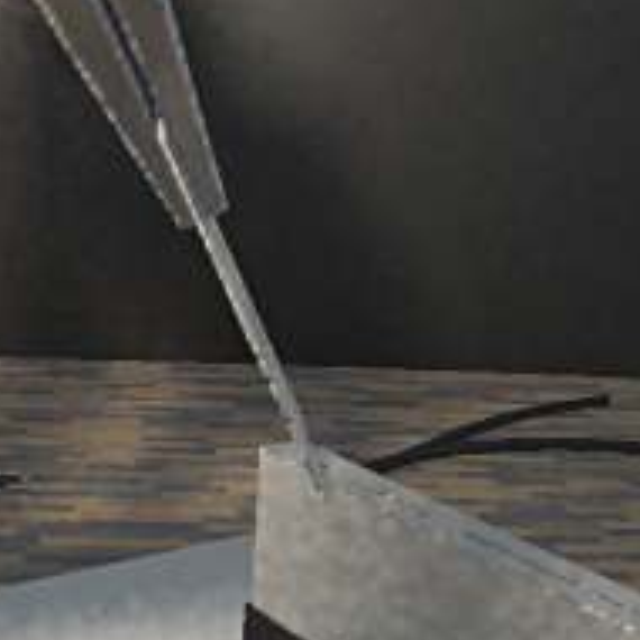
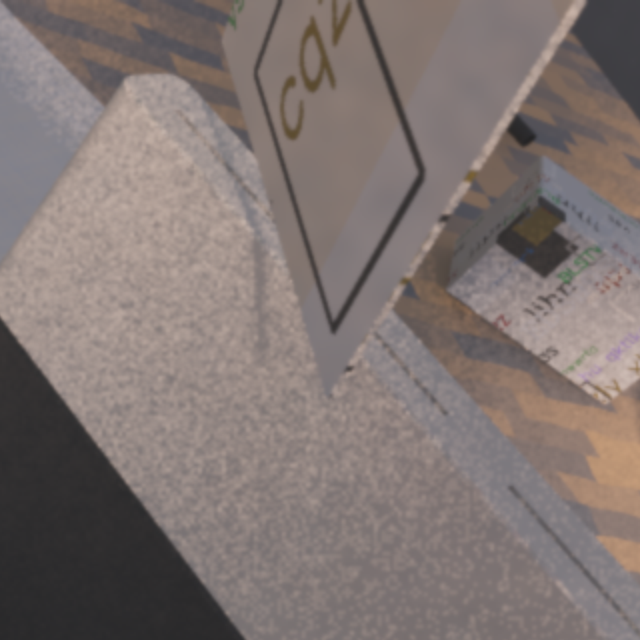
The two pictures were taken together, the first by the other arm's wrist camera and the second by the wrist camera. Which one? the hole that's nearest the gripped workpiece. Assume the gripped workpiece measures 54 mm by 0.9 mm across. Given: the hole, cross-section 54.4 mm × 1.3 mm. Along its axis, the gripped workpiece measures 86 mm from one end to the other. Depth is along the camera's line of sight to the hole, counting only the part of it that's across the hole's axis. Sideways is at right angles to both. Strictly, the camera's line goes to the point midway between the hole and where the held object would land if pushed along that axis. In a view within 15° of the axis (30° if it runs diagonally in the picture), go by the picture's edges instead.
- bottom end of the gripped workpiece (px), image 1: x=311, y=456
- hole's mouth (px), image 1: x=356, y=481
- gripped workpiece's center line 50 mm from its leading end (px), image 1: x=224, y=261
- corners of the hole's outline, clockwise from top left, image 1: x=292, y=452, x=296, y=451, x=429, y=514, x=424, y=514
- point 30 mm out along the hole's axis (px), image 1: x=365, y=351
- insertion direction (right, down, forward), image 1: [-0.07, 0.96, 0.26]
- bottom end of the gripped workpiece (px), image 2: x=273, y=207
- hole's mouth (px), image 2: x=304, y=253
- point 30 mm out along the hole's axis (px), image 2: x=475, y=66
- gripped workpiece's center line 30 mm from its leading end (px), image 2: x=354, y=18
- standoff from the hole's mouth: 6.0 mm
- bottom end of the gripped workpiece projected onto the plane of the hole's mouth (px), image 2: x=243, y=242
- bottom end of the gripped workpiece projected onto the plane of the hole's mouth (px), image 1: x=310, y=481
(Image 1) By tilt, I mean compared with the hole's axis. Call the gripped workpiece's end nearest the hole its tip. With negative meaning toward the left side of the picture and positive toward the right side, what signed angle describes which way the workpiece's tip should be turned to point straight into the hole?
-24°
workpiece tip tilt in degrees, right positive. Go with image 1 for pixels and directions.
24
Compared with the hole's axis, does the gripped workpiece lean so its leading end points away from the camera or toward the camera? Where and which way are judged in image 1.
away
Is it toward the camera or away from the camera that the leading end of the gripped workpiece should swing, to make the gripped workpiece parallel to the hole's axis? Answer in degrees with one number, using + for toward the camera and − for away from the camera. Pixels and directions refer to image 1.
+15
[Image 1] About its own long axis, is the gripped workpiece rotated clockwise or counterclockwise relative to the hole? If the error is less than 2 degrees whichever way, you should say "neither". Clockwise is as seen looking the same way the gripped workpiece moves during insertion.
clockwise
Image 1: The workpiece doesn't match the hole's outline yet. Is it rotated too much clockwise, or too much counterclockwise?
It's rotated too much clockwise.
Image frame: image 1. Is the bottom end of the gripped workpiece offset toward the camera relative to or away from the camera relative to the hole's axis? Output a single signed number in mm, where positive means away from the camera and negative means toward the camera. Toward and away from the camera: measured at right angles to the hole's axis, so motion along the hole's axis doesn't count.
-2.8
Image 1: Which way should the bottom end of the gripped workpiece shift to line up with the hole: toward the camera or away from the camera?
away
